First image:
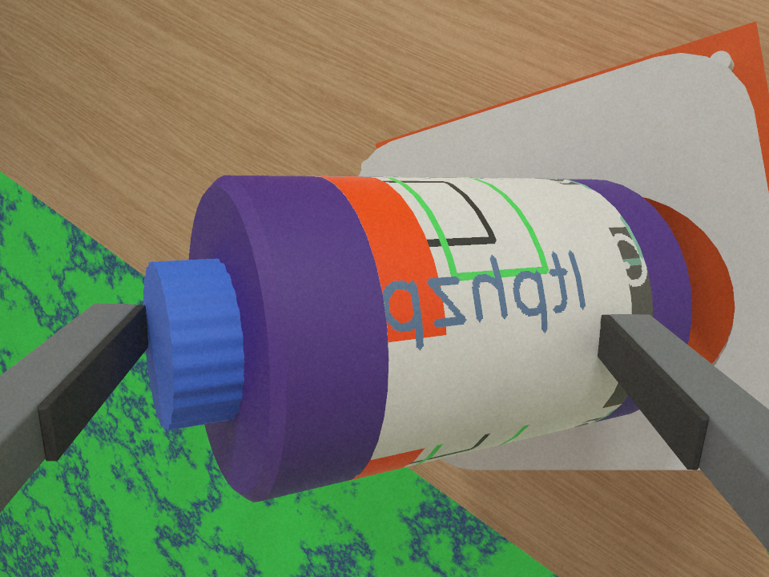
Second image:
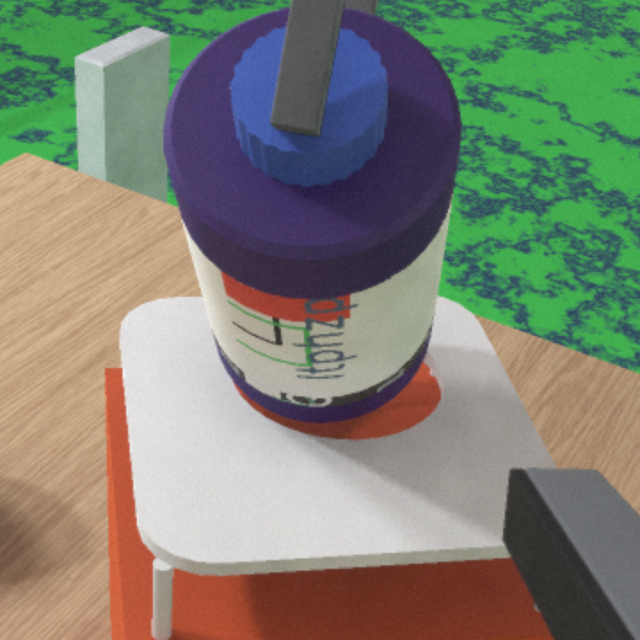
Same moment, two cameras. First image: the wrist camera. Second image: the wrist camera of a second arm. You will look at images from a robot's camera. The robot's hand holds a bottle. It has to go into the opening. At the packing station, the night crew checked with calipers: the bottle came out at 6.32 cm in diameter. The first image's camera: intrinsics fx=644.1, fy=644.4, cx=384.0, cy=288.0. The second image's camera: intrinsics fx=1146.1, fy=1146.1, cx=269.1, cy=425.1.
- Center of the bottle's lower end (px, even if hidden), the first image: (592, 298)
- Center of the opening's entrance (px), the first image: (609, 303)
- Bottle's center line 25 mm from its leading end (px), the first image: (519, 306)
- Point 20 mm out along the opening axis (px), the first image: (595, 322)
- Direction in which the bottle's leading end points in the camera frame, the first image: [0.88, -0.07, 0.47]
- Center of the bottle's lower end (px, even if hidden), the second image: (322, 323)
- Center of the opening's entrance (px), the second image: (336, 372)
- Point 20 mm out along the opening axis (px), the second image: (344, 316)
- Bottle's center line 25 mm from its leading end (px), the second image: (320, 284)
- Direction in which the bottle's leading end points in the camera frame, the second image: [0.07, 0.34, 0.94]
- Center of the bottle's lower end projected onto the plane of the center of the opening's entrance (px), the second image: (316, 372)
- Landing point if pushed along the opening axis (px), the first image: (605, 283)

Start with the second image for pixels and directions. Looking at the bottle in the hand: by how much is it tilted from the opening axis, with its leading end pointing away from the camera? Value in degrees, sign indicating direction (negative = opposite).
+32

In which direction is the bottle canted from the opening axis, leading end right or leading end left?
Right

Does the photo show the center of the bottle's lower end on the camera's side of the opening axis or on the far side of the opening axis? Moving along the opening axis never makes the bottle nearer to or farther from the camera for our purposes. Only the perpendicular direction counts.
Camera's side

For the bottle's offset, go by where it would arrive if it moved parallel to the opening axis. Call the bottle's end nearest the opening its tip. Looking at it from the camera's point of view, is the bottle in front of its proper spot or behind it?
front

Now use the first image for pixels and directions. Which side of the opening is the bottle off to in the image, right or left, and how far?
Left, 2 mm

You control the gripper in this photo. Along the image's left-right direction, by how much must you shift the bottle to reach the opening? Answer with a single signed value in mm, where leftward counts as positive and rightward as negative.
-2 mm
